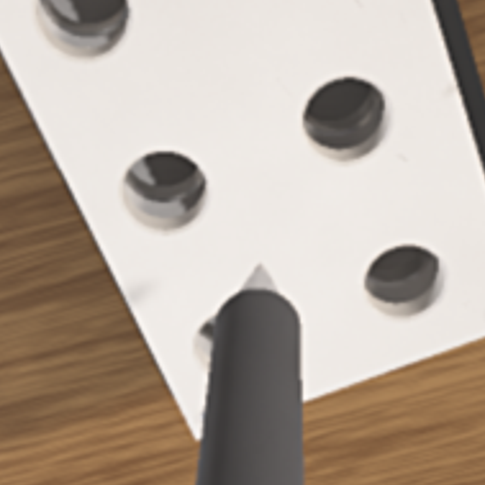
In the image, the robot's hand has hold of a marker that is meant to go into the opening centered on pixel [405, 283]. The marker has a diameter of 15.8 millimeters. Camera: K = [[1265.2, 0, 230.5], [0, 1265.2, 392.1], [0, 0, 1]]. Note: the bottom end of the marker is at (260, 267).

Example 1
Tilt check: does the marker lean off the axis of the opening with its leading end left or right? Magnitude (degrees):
4.5 degrees right
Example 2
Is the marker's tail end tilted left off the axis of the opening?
Yes
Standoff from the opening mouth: 0.024 m
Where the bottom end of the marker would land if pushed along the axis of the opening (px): (252, 217)
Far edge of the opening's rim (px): (413, 317)
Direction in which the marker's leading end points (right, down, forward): [0.04, -0.49, 0.87]
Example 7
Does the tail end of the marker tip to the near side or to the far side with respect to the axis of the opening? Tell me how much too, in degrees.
4.1 degrees to the near side
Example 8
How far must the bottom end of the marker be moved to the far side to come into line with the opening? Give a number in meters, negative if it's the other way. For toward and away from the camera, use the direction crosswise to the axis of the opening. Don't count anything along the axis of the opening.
0.026
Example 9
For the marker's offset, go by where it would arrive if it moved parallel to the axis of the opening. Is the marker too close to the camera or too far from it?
Too close
